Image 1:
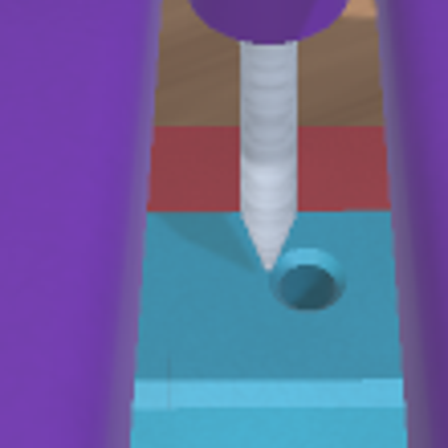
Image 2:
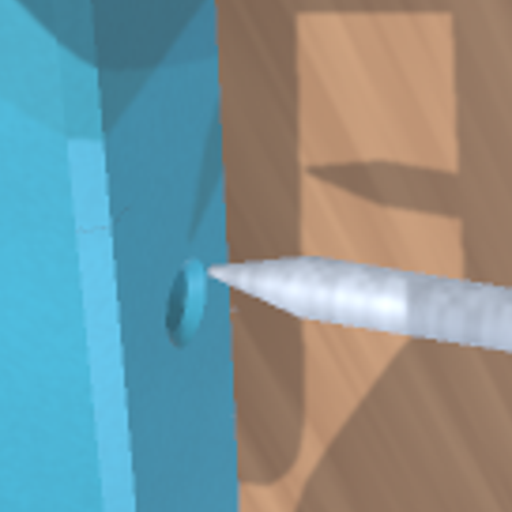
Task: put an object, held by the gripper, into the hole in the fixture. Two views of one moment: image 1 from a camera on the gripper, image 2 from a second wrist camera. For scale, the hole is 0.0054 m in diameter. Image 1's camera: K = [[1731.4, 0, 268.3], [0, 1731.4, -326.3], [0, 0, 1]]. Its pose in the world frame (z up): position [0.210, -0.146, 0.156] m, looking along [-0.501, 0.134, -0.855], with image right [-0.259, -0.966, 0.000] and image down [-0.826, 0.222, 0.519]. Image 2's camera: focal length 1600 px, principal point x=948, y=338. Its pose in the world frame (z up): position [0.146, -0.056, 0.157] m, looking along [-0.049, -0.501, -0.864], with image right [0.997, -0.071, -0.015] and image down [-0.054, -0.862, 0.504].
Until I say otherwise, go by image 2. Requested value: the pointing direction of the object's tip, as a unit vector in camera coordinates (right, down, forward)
[-0.98, -0.16, -0.10]

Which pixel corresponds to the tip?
x=210, y=270

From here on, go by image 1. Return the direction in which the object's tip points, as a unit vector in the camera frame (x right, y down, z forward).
[0.00, 0.86, 0.51]

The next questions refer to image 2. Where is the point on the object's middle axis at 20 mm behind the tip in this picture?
x=462, y=312

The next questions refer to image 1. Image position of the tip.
x=268, y=267

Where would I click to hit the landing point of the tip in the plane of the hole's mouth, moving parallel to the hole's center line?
x=268, y=283

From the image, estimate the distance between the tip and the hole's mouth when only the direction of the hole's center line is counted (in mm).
2.2 mm

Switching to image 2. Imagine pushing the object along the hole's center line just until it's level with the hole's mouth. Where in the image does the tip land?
x=182, y=266

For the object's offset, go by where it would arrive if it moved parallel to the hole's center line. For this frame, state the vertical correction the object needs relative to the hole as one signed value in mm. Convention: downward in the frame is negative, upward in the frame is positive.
-2.9 mm

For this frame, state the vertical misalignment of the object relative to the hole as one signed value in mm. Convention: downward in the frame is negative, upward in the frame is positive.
+2.9 mm

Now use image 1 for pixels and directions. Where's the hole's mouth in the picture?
x=307, y=279

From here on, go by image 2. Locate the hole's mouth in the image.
x=186, y=303

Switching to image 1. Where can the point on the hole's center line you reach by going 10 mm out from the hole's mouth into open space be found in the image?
x=307, y=207

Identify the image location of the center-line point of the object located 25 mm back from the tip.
x=268, y=71

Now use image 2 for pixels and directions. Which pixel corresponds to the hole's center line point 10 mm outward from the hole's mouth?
x=311, y=323

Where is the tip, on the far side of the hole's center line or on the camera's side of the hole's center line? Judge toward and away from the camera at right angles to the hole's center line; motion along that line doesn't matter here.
Camera's side
